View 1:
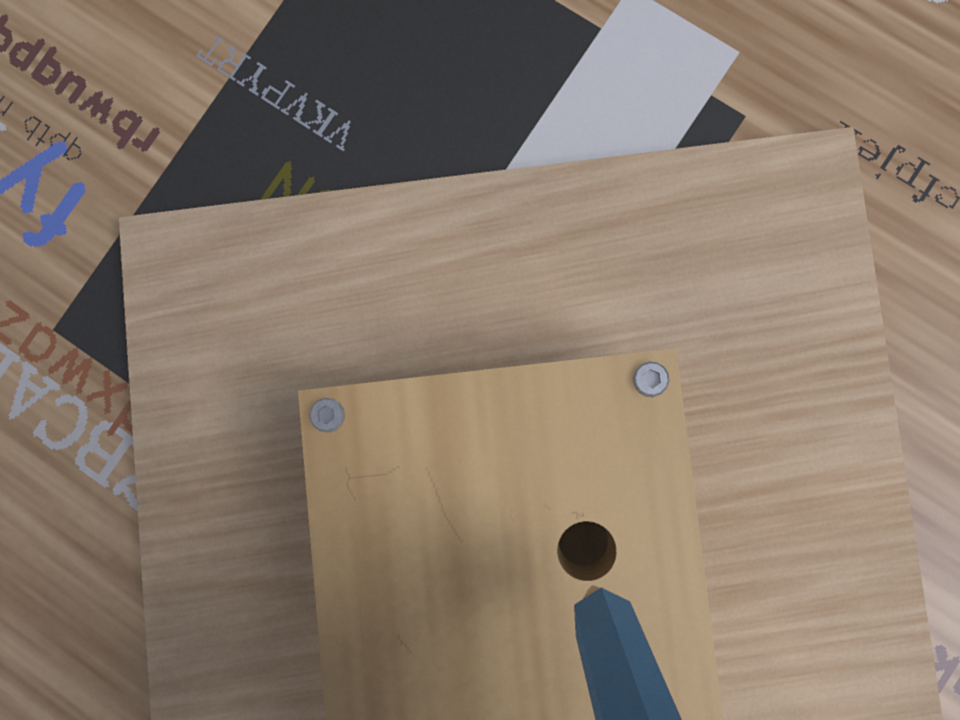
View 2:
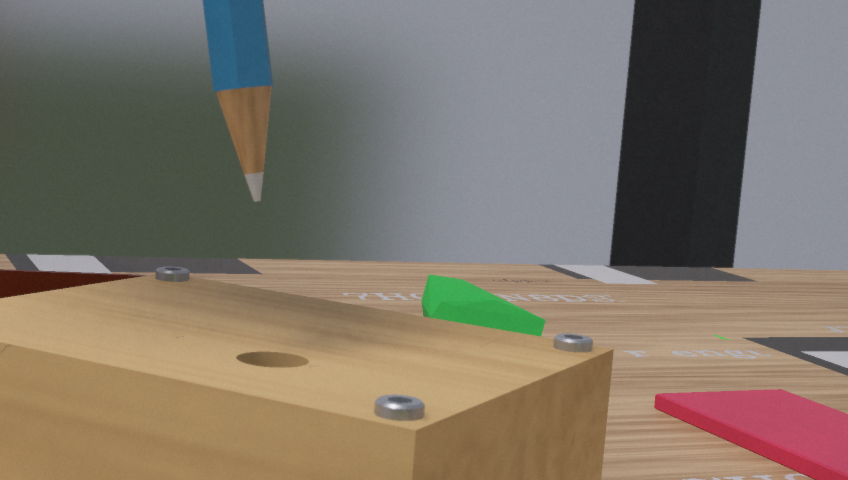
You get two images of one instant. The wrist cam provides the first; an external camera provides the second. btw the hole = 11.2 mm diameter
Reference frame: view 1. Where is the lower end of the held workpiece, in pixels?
[592, 588]
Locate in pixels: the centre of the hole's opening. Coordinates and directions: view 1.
[586, 551]
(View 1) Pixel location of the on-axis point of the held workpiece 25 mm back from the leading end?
[608, 635]
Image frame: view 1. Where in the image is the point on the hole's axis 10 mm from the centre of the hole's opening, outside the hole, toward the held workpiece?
[588, 554]
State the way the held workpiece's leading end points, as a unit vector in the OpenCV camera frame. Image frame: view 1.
[0.01, -0.07, 1.00]
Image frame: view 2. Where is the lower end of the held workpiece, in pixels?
[257, 201]
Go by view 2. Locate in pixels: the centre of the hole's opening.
[272, 359]
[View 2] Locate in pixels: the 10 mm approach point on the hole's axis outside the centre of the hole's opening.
[276, 295]
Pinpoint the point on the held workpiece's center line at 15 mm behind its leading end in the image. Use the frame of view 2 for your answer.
[245, 103]
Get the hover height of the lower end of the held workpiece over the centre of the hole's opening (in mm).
24.0
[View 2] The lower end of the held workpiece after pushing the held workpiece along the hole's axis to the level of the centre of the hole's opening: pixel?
[247, 354]
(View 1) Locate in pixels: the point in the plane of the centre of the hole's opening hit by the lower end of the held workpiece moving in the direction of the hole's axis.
[589, 576]
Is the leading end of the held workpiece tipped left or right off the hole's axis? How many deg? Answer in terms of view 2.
10 degrees right
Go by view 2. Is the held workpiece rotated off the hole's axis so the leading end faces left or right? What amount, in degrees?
10 degrees right
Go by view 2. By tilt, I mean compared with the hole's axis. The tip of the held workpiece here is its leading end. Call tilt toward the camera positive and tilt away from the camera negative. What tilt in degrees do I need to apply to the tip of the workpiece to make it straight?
-4°
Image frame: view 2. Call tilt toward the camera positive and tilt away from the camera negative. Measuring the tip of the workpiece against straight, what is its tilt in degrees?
+4°
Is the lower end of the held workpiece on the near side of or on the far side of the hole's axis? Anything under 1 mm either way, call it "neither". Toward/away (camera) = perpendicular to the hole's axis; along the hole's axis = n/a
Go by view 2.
far side
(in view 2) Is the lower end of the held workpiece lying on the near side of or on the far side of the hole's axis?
far side
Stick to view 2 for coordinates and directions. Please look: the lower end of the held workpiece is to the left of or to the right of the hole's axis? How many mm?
3.9 mm left
